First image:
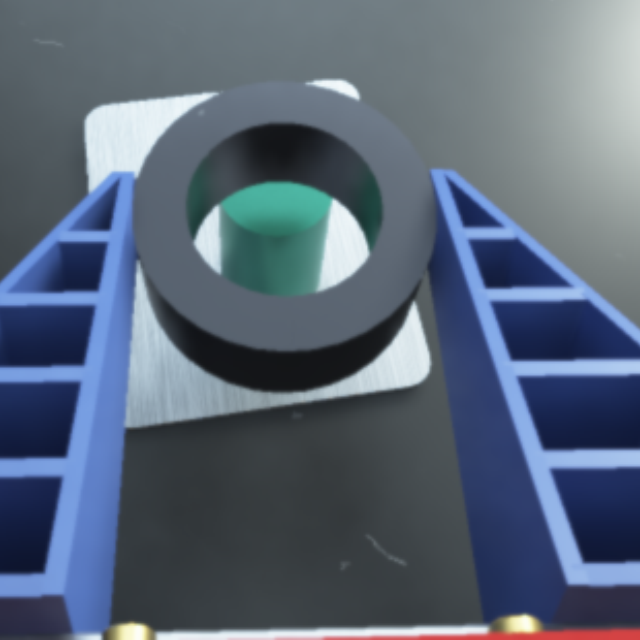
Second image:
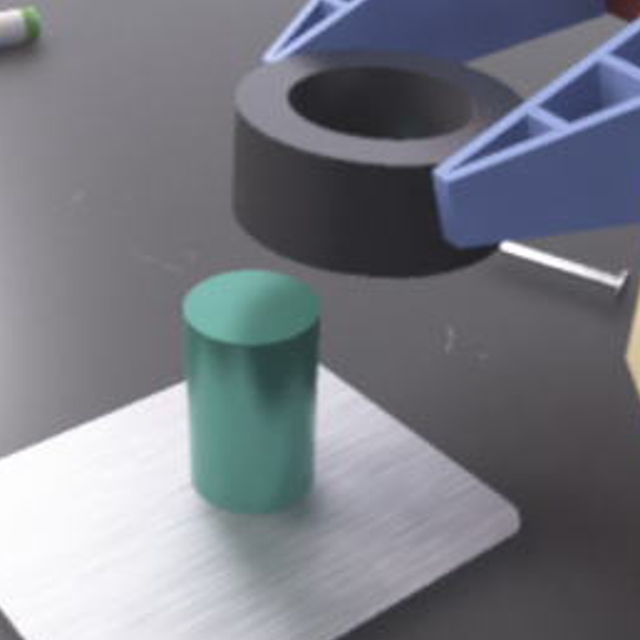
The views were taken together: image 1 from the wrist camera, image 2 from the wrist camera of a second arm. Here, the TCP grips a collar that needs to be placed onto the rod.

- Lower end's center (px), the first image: x=280, y=259
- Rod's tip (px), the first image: x=275, y=185
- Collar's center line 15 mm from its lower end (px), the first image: x=283, y=218
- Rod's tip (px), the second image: x=251, y=305
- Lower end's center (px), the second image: x=370, y=208
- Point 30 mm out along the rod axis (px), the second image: x=250, y=143
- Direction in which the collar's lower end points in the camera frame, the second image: [-0.03, 0.85, 0.53]
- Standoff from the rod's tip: 12.5 mm
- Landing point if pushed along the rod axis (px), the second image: x=367, y=271
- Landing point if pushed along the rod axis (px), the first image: x=278, y=291
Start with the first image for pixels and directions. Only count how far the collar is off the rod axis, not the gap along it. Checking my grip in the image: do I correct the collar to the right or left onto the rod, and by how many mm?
Left, 1.8 mm
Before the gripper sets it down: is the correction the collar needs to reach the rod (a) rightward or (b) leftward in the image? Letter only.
b
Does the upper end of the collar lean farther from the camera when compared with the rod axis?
No
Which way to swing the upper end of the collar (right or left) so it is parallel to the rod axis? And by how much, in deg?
0°
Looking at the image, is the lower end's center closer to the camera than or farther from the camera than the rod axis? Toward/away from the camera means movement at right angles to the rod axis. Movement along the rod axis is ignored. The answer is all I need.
Closer
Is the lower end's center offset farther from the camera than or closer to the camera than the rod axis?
Closer
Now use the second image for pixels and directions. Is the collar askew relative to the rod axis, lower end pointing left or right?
Left
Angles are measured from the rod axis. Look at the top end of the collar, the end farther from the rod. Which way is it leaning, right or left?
Right
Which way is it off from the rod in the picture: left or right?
Right
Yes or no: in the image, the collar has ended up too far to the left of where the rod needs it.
No
